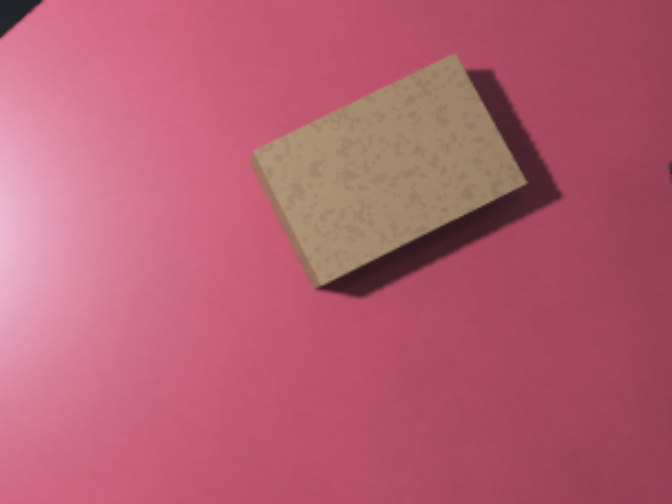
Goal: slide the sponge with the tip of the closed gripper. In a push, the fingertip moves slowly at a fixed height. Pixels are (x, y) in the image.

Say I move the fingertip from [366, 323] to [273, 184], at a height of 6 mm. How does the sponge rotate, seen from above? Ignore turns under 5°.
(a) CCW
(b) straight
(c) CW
c
